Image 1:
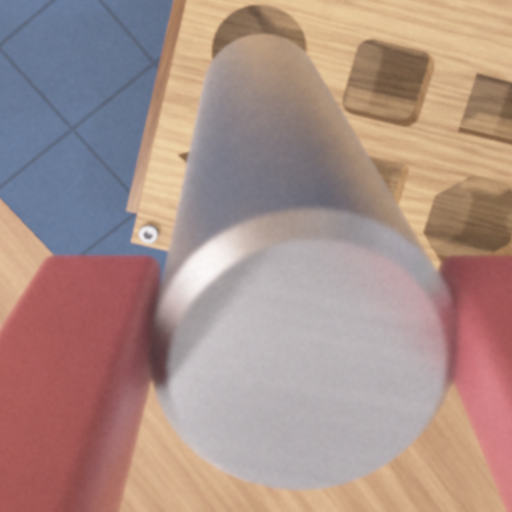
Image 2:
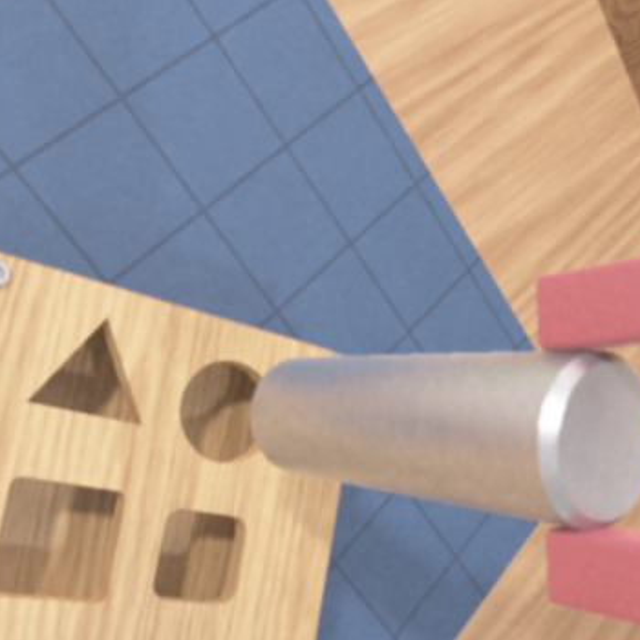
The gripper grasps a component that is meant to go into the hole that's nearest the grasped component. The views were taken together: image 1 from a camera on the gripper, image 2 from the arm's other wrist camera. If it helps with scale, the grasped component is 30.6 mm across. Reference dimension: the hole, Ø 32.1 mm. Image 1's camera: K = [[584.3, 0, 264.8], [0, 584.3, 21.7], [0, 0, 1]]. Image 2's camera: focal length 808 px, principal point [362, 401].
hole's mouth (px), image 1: [259, 51]
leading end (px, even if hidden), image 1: [261, 90]
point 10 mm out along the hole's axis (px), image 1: [259, 59]
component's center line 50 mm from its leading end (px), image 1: [274, 166]
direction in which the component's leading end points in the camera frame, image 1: [-0.05, -0.15, 0.99]
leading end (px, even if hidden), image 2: [297, 414]
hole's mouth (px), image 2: [228, 411]
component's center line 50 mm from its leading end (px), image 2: [420, 425]
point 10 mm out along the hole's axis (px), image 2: [243, 411]
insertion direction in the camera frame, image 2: [-0.57, 0.02, 0.82]
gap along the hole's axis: 42.6 mm
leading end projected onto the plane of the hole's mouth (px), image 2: [227, 415]
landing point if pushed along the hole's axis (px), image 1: [262, 53]
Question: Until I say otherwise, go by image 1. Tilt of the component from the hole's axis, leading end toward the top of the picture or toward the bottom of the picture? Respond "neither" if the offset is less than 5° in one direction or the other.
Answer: neither
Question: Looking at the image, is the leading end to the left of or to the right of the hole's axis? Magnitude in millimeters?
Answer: right, 1.0 mm
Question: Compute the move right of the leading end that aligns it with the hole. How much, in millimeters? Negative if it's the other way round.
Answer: -1.0
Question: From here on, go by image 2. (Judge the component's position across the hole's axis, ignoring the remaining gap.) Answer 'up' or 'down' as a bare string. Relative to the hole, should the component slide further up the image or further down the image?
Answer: up
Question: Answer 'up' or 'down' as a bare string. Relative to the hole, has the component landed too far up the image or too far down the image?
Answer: down
